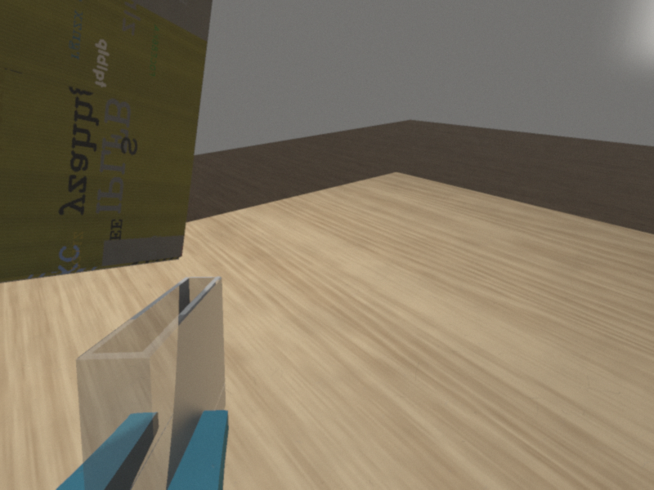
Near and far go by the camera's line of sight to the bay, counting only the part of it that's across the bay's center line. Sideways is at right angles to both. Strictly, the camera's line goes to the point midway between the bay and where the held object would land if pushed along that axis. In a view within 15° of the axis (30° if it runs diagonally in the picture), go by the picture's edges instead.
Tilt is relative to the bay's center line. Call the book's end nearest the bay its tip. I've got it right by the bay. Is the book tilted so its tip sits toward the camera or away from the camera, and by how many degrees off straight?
Tip away from the camera, 5°
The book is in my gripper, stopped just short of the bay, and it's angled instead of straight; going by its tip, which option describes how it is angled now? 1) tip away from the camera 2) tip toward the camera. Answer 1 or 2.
1
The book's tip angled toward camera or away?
away
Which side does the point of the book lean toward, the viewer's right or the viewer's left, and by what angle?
The viewer's left, 8°
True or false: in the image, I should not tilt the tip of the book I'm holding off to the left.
True
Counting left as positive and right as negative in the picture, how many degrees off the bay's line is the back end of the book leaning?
-8°
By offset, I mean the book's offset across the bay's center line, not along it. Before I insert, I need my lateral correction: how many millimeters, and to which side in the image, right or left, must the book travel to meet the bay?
20.8 mm, right
